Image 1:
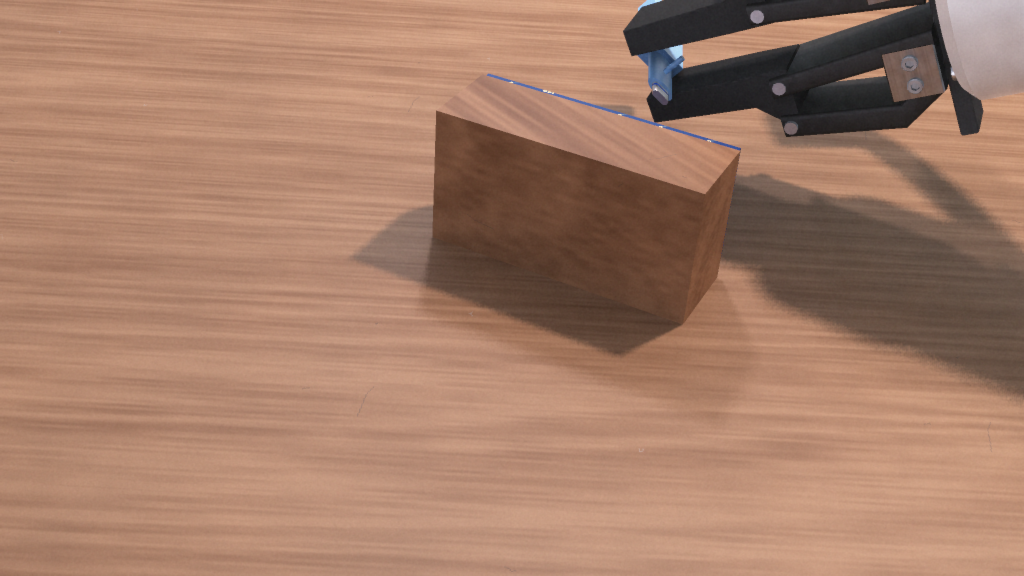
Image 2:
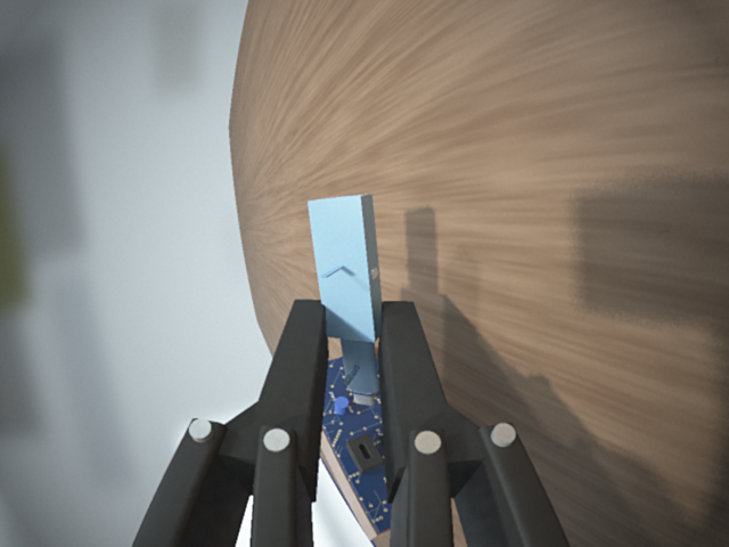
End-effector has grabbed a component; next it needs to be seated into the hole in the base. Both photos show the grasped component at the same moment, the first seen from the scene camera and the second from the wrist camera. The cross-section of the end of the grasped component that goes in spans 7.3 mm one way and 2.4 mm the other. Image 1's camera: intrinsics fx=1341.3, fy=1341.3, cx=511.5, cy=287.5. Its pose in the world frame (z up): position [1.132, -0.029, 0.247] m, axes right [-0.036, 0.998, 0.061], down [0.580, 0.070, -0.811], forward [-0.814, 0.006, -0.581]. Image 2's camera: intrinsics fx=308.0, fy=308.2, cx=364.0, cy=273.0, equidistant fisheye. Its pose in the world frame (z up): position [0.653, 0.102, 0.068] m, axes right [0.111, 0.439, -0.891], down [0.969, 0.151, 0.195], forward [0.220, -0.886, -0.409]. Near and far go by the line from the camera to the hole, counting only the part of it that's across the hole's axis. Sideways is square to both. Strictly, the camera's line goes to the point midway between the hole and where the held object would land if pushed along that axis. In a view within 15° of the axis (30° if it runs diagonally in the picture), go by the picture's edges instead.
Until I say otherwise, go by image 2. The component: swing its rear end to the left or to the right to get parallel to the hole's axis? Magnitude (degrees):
Right, 14°

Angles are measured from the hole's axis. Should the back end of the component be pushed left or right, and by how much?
Right, 14°

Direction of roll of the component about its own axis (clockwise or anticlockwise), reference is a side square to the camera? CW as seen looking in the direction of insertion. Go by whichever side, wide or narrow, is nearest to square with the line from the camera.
Clockwise

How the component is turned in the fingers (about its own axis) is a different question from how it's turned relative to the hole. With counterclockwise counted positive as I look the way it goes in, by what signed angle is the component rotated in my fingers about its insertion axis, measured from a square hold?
-23°

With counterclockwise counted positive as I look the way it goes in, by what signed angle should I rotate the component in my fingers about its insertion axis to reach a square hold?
23°

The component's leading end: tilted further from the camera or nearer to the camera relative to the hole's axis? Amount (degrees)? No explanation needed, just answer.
Nearer, 18°

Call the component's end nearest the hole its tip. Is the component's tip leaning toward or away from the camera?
It's leaning toward the camera.

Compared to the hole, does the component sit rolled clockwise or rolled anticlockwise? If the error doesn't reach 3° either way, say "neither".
Anticlockwise

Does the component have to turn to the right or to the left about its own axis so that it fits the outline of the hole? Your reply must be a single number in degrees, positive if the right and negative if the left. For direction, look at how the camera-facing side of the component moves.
-42

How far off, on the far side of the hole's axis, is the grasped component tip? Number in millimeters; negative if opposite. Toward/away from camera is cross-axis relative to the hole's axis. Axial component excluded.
7

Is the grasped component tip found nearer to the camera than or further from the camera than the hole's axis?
Further
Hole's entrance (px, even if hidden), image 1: x=648, y=136
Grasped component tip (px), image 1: x=660, y=97
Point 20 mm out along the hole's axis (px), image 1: x=671, y=111
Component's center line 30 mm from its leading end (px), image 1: x=660, y=58
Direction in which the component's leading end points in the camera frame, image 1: [-0.09, 0.58, -0.81]
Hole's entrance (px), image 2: x=365, y=451
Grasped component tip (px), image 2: x=364, y=402
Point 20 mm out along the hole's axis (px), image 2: x=370, y=431
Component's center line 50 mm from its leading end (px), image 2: x=347, y=260
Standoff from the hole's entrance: 29 mm
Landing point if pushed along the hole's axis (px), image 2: x=358, y=435
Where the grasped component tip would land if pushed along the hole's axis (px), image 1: x=626, y=131
